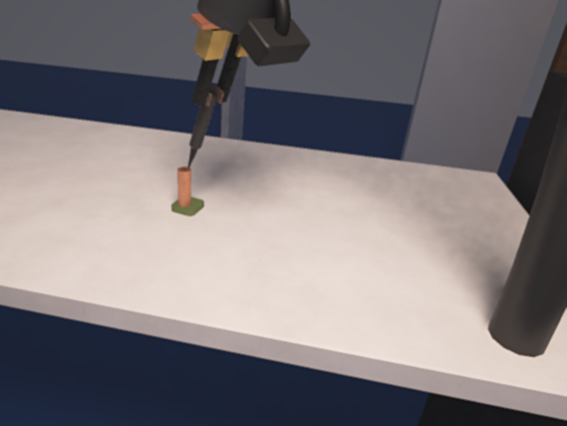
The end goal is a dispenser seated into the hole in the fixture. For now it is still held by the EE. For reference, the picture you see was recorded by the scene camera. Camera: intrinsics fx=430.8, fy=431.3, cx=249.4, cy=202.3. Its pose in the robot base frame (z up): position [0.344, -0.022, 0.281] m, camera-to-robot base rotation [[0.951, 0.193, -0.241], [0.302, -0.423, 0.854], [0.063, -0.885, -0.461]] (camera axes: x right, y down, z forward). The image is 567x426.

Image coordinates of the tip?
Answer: (188, 167)
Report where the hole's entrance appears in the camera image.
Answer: (184, 169)
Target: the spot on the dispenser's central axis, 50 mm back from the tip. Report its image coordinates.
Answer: (197, 137)
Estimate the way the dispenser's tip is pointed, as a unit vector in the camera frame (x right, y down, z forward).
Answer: [-0.32, 0.69, 0.65]
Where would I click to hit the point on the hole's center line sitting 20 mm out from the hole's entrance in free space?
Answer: (184, 154)
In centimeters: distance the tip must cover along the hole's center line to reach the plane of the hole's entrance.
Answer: 0.1 cm
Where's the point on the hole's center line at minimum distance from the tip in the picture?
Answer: (184, 168)
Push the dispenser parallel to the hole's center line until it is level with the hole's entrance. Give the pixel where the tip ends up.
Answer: (188, 167)
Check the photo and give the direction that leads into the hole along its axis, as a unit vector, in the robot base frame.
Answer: [0.00, 0.00, -1.00]
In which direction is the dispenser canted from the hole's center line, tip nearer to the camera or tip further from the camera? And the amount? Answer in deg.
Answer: further, 18 degrees
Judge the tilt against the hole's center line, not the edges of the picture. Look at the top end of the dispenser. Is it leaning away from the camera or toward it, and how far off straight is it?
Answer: Toward the camera, 18 degrees
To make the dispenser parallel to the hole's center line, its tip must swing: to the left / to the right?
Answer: right
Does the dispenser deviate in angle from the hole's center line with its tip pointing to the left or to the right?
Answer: left
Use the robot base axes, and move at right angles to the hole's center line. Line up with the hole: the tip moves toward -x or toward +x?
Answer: -x
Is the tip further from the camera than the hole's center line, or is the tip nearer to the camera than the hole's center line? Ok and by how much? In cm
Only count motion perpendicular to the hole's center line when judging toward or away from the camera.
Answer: Can't tell exactly from this view: probably between 0.6 cm nearer and 0.8 cm further. A closer look or another angle would help.
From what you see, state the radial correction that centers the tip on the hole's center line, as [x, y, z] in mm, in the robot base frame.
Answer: [-3.0, -6.7, 0.0]
